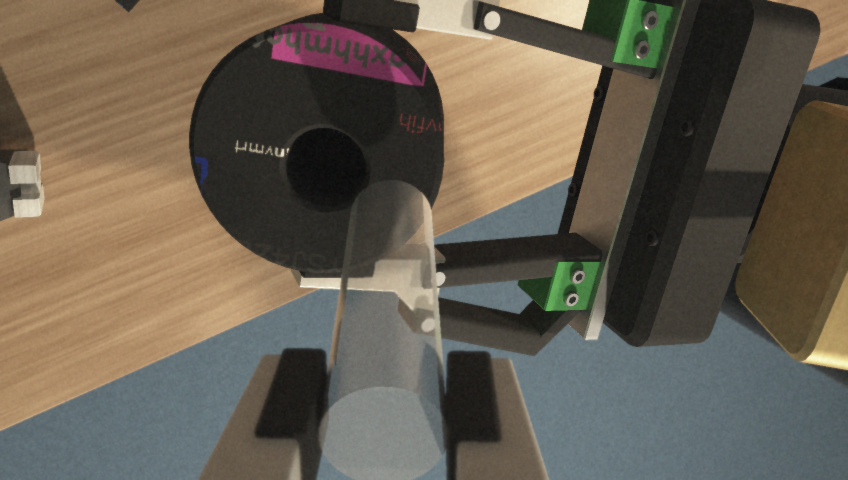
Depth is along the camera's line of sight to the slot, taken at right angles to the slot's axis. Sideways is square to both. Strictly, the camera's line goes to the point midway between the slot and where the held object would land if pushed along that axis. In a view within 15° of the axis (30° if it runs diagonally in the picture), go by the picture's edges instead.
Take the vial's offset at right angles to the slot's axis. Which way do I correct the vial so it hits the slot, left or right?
left
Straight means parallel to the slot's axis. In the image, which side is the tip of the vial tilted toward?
Left
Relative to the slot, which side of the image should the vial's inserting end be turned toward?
Right
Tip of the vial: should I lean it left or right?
Right.
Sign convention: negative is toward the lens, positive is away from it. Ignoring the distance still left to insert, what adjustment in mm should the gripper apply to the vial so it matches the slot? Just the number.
-2.0
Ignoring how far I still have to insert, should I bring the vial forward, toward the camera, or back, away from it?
I should bring it forward.
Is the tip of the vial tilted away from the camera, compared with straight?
No
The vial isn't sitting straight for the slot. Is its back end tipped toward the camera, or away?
Away
